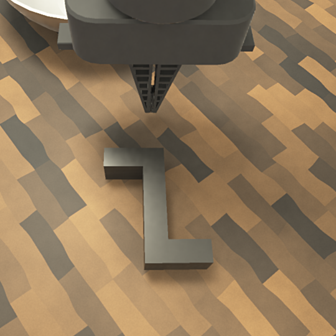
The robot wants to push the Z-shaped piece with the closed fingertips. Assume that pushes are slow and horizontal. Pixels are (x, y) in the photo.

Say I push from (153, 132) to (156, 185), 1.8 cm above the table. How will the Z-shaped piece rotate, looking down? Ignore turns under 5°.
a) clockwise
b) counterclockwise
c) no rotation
c

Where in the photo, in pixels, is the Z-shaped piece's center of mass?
(154, 206)
